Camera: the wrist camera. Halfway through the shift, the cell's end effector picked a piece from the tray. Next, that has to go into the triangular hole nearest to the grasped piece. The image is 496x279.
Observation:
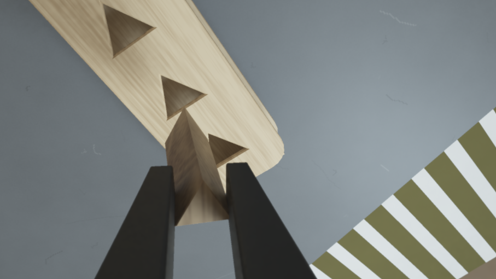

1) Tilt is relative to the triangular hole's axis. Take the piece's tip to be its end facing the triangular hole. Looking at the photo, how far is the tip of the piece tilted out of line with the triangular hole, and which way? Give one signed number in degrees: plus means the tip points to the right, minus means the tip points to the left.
-6°
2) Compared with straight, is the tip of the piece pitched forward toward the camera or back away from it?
The tip is pitched back away from the camera.
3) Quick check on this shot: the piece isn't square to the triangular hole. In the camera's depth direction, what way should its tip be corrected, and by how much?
Toward the camera, 4°
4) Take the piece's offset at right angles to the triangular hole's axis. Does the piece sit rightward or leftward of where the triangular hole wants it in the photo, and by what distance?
Rightward, 4 mm
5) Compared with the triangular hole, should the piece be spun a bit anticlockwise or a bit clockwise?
anticlockwise
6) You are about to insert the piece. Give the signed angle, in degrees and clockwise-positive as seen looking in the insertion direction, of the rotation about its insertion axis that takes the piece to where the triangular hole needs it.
-34°
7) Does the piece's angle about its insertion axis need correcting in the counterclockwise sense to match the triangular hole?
Yes.
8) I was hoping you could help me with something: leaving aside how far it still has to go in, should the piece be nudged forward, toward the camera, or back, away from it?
forward
